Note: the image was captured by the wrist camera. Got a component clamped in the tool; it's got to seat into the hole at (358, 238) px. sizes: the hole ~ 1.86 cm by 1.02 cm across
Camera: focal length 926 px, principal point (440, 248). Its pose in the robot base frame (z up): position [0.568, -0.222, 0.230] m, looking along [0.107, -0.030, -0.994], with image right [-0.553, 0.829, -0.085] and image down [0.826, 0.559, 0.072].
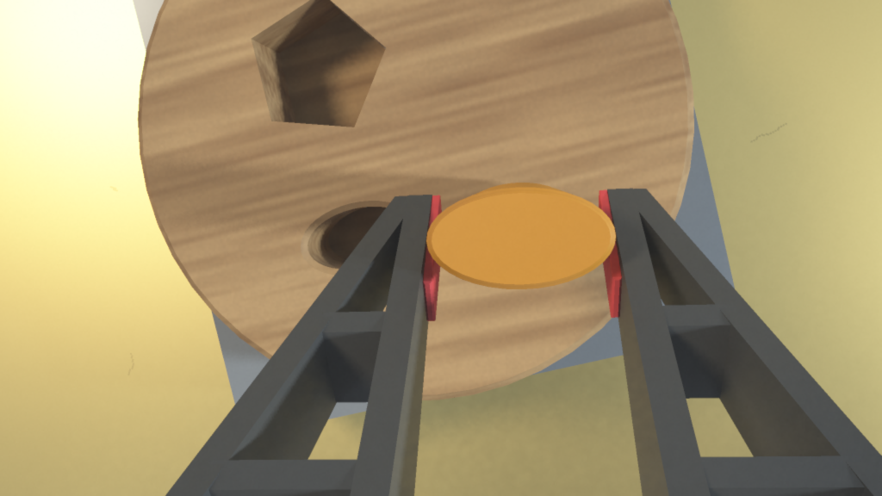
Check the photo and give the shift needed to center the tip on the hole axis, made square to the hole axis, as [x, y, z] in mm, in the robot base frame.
[18.8, -20.1, 0.0]
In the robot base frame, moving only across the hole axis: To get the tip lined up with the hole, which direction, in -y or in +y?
-y
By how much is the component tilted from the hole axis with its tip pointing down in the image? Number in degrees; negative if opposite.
0
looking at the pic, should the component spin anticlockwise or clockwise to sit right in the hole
anticlockwise
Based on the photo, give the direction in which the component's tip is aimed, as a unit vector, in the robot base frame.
[0.00, 0.00, -1.00]
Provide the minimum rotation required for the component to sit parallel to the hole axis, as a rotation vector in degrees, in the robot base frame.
[0, 0, 0]
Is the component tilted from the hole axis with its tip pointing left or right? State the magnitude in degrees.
0°
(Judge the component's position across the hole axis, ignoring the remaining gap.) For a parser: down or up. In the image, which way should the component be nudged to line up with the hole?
down
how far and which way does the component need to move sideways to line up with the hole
27 mm left
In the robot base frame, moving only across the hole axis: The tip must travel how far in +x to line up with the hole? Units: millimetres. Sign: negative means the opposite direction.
19
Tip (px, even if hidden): (519, 213)
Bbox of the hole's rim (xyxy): [306, 206, 411, 269]
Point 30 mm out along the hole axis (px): (321, 251)
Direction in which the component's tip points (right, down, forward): [0.08, -0.08, 0.99]
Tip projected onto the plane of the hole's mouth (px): (519, 212)
